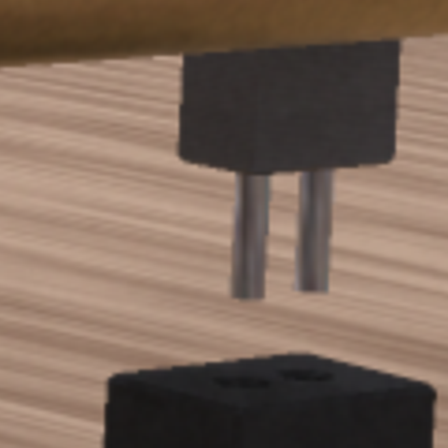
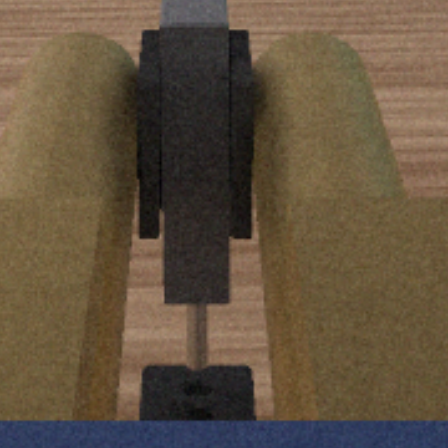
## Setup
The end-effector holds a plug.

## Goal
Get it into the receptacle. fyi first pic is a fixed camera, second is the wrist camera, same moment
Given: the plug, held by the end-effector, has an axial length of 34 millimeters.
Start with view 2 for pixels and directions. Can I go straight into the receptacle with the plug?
Yes. It's lined up and straight, so guide it straight in.
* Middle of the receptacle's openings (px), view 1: (272, 378)
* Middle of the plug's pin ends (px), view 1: (279, 293)
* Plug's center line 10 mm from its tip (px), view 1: (288, 118)
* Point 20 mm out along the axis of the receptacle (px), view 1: (295, 27)
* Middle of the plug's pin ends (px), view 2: (197, 353)
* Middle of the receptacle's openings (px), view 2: (197, 400)
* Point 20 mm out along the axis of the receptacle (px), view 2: (197, 204)
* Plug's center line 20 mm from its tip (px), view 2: (195, 155)
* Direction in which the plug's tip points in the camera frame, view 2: [0.01, 0.97, 0.26]
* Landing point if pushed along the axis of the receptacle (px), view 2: (197, 399)
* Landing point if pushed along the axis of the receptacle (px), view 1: (273, 378)
